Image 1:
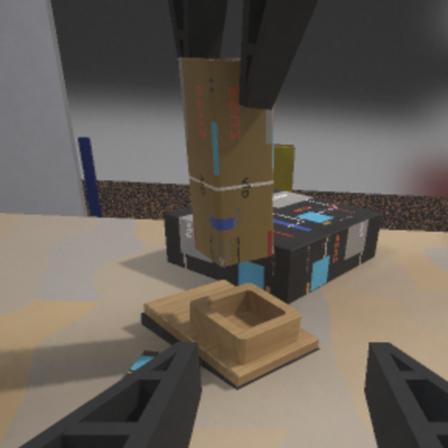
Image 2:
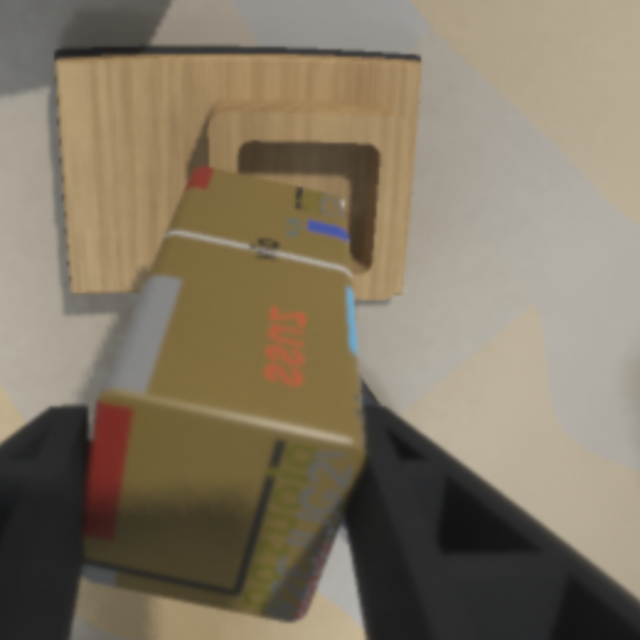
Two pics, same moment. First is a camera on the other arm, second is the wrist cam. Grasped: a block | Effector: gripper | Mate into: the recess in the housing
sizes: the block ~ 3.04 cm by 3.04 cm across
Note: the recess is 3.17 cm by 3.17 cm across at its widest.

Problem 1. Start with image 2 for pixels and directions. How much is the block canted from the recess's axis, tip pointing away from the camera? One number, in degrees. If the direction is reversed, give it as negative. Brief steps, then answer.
Tip at (254, 250)
50 mm back along its center line: (233, 379)
If it were straight, that would be at (267, 367)
The difference has a component of 6.0 px farther from the camera
At about 5.99 px/mm, that's 6.0 / 5.99 = 1.0 mm
Its tail end leans asin(1.0 / 50) = 1° that way, so its tip points closer to the camera
Answer: -1

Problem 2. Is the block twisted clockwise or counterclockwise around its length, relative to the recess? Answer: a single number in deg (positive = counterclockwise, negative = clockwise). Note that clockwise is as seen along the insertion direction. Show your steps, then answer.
Across its tip, its midline runs from (182, 234) to (327, 266)
Matched to the recess, that would run from (181, 247) to (329, 253)
So it's rolled about 11° clockwise
Answer: -11

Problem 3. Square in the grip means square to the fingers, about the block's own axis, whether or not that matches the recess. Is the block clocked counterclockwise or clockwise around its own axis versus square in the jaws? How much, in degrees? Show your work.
Across its tip, its midline runs from (182, 234) to (327, 266)
Square in the fingers, that would run from (181, 247) to (329, 254)
So it's rolled about 11° clockwise
Answer: 11 degrees clockwise

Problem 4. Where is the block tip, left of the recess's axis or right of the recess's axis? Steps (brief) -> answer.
Tip at (254, 250), recess at (307, 209)
Gap along the axis ≈ 27.0 mm
Pushed straight in, it lands at (250, 209)
Its miss has a component of 56.1 px left
Scale that way ≈ 4.41 px/mm
Offset = 56.1 / 4.41 = 12.7 mm
Answer: Left

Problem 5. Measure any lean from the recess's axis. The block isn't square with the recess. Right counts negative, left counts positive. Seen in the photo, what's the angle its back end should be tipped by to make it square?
-6°

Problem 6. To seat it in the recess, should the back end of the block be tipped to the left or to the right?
right
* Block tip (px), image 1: (233, 252)
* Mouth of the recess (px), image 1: (246, 308)
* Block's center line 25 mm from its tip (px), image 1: (231, 202)
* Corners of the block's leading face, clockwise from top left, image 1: (195, 248), (244, 239), (273, 255), (221, 267)
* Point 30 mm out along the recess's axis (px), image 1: (251, 255)
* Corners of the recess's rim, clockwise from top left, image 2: (238, 140), (381, 144), (371, 274), (236, 272)
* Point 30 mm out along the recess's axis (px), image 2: (321, 254)
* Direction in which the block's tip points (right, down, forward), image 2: [0.10, -0.59, 0.80]
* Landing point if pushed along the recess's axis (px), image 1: (230, 298)
